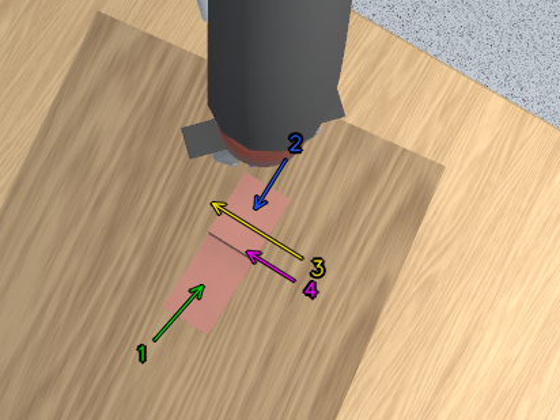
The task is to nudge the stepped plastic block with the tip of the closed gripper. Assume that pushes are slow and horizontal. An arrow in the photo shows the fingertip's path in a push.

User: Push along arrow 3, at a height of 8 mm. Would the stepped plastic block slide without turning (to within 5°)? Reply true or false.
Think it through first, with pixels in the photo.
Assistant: The push goes from (301, 258) to (213, 203).
In the photo, it goes mostly left.
The center of mass is at (233, 243).
The push's line passes above the center of mass.
Pushing left, above the center of mass, turns it counterclockwise.
Answer: false
